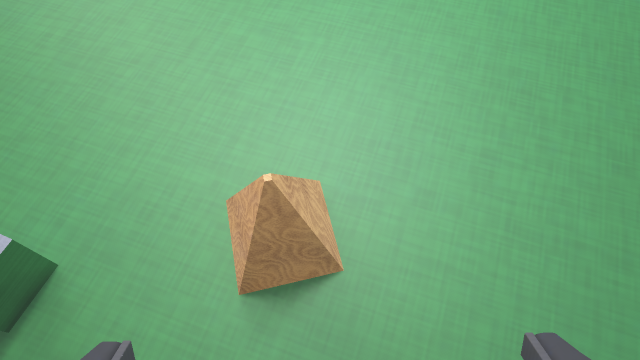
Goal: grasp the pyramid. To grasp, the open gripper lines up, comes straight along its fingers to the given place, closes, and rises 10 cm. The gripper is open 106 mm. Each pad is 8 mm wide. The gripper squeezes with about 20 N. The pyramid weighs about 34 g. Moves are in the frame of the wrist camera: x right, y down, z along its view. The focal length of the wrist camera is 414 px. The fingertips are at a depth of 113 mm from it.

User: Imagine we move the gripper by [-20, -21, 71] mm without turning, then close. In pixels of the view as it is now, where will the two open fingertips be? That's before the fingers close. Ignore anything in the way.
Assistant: [160, 237] and [398, 231]

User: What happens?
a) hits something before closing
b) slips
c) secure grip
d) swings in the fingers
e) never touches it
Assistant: b

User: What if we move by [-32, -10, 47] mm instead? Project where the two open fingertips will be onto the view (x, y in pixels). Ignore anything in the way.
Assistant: [105, 274] and [378, 268]

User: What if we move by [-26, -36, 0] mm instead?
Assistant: [39, 220] and [426, 212]

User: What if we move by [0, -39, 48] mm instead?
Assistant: [189, 199] and [461, 193]

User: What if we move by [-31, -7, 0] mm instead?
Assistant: [21, 324] and [407, 316]
